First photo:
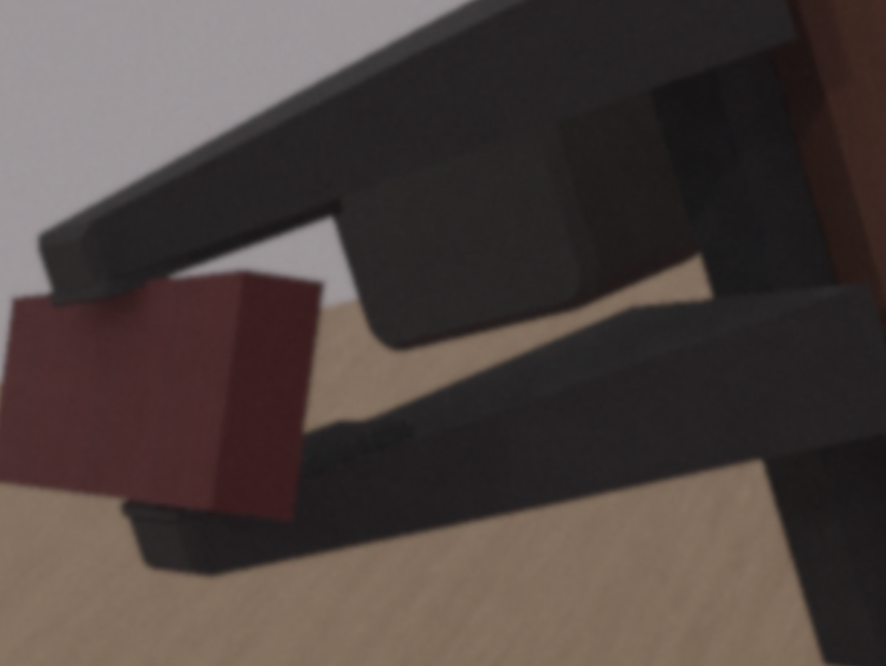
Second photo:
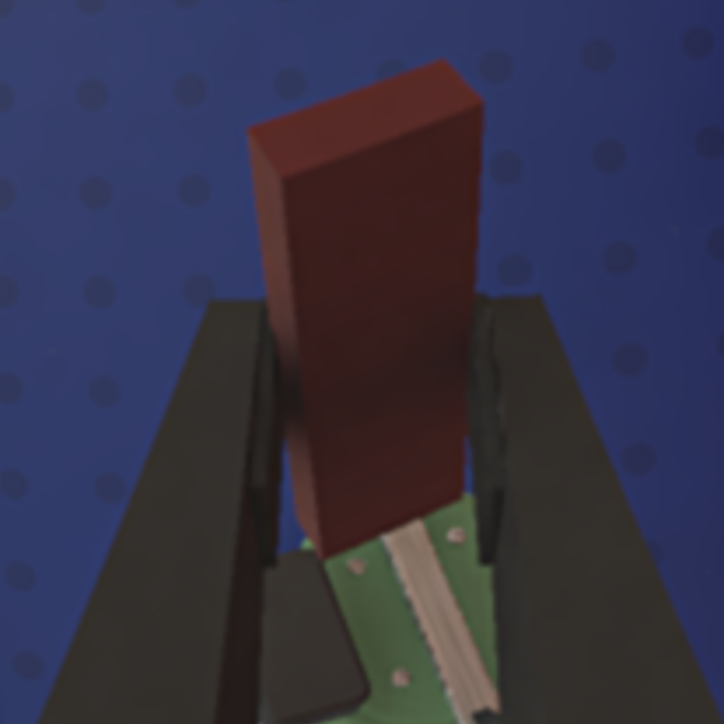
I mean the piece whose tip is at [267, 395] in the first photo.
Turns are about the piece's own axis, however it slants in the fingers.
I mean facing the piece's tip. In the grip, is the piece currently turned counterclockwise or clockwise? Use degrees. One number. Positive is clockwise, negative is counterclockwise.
27
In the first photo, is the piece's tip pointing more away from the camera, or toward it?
toward
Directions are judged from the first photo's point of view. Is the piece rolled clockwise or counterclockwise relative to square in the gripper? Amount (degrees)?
27° clockwise
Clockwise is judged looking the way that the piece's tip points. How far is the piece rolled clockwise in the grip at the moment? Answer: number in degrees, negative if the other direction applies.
-27
